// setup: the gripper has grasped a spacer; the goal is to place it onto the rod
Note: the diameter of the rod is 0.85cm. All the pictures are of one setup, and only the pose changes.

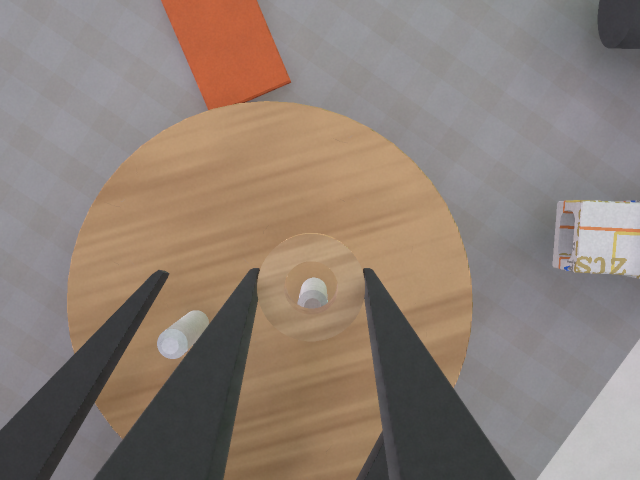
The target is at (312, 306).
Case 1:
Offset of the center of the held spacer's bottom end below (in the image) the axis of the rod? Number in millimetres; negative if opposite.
-6.9
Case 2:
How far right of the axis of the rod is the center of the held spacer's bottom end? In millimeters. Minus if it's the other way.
-0.2
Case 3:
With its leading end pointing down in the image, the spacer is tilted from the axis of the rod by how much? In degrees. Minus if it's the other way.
0
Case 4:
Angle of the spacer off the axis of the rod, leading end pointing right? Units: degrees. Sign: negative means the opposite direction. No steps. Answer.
0
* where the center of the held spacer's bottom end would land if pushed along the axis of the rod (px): (311, 281)

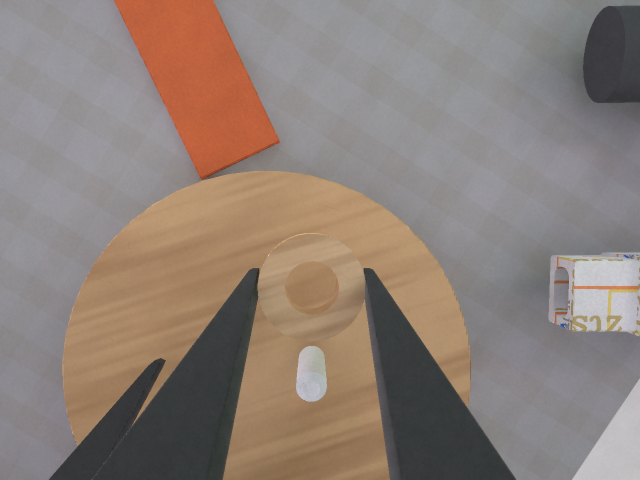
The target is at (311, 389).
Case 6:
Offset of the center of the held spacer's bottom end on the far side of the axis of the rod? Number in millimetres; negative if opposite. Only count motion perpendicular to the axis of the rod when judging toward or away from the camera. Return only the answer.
-28.9
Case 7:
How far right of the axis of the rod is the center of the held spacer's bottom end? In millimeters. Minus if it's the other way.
-0.7
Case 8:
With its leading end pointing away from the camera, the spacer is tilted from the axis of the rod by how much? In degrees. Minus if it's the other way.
0
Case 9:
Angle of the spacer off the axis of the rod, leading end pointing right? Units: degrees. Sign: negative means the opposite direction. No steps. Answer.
-3
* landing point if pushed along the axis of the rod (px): (310, 282)

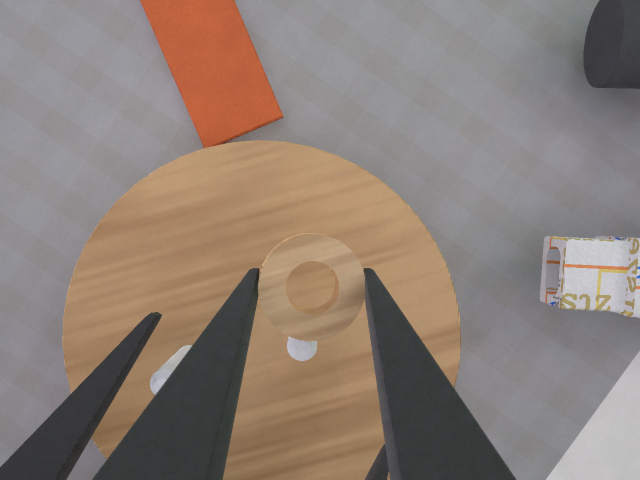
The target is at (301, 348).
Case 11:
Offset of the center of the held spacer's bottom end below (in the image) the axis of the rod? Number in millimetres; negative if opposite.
-18.8
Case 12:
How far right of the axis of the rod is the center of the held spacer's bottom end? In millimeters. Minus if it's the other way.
2.5
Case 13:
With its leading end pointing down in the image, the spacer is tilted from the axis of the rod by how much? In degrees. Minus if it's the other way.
0
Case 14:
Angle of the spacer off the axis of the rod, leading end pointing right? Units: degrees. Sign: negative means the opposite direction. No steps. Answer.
-6
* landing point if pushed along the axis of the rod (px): (310, 280)

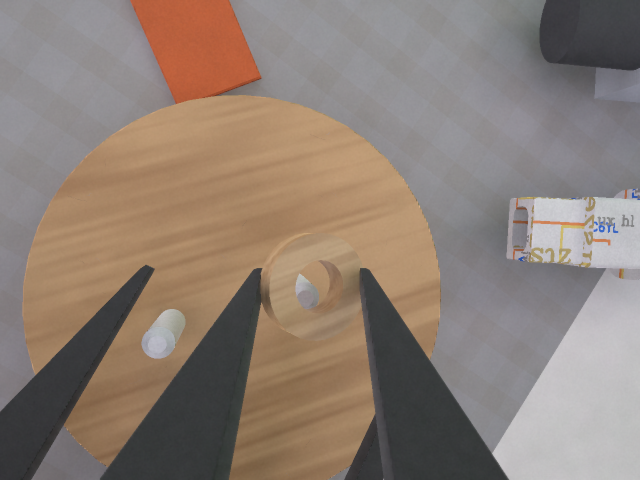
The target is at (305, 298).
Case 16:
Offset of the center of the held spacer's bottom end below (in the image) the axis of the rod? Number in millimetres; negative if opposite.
-4.9
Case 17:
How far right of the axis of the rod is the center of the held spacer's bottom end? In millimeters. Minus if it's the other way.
-0.2
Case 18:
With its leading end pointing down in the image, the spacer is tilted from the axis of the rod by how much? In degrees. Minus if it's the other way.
1
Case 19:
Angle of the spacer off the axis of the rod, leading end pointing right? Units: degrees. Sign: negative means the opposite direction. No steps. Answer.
-17
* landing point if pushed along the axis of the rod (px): (304, 280)

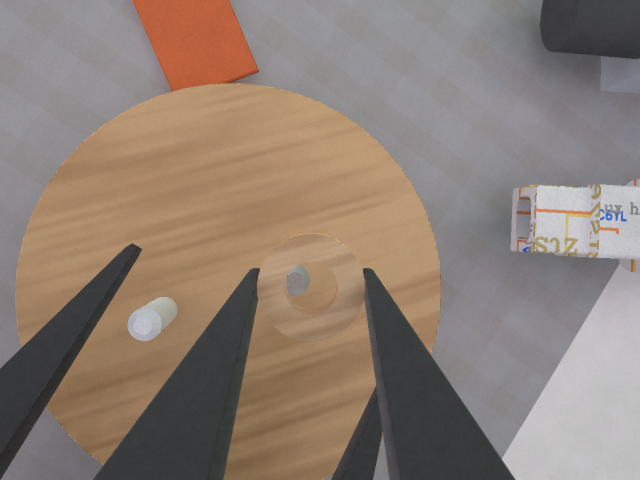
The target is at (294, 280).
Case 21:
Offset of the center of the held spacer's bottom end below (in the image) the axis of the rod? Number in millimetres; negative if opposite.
0.5
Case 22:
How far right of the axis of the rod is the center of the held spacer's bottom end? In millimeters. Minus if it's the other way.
4.1
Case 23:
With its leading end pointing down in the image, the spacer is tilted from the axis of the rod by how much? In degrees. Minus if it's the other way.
-3
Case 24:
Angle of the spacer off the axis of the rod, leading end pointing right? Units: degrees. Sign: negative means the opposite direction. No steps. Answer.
8
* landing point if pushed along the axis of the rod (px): (310, 282)

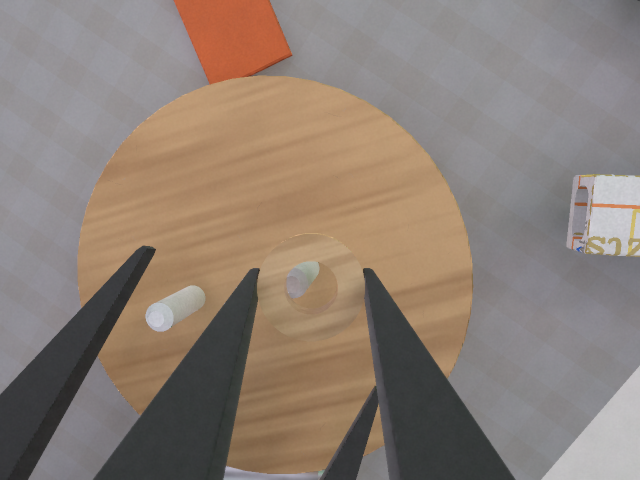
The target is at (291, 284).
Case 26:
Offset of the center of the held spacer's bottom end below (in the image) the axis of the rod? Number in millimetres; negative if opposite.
-0.9
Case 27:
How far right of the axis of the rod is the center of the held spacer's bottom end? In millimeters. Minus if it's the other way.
5.9
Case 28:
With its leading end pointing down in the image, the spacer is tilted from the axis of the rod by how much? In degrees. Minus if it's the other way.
3
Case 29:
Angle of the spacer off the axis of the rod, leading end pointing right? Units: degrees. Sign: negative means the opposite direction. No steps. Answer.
-7
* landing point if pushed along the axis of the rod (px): (313, 281)

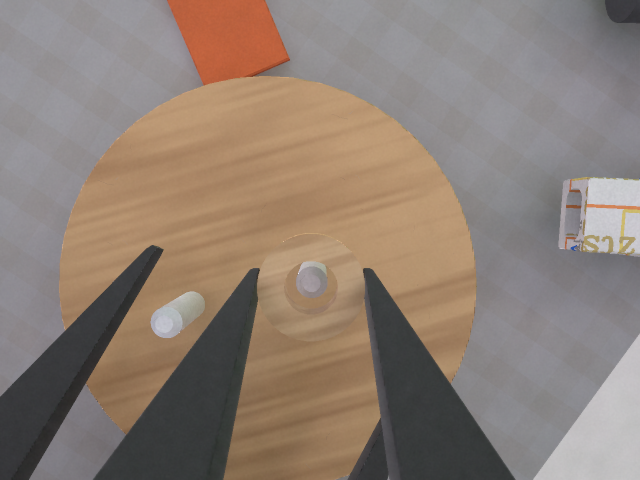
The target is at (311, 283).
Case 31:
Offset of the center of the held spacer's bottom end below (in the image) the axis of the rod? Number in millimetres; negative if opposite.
0.0
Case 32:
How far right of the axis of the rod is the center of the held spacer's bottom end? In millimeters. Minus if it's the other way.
0.0
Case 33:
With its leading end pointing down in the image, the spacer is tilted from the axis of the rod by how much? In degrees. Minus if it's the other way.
0
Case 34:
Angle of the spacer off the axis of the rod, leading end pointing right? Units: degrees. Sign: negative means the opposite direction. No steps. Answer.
0
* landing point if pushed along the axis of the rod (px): (311, 283)

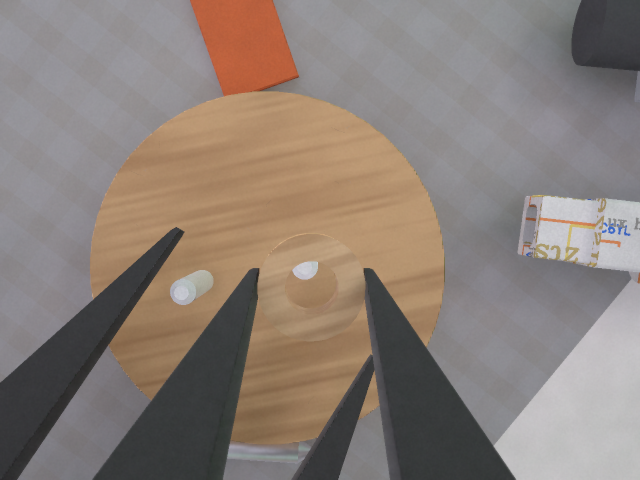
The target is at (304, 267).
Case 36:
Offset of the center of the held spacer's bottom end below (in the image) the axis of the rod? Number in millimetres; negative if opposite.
1.2
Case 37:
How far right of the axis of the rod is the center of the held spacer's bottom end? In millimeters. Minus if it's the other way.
2.5
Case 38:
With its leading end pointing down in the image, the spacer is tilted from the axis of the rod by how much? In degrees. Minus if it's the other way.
0
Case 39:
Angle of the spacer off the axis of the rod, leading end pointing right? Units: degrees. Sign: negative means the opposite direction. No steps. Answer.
-3
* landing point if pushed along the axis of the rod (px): (312, 270)
